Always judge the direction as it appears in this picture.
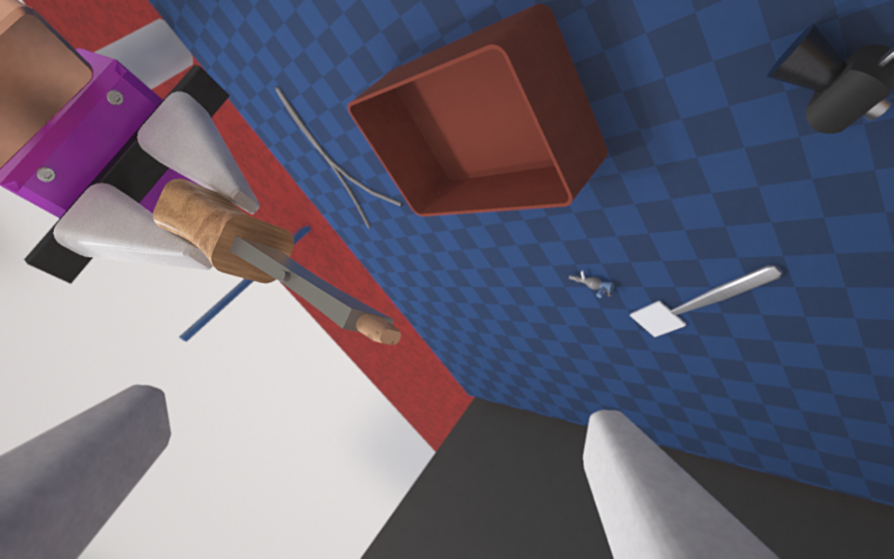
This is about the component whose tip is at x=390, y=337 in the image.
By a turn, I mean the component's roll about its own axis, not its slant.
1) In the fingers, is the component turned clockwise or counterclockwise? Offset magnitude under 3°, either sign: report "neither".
Counterclockwise
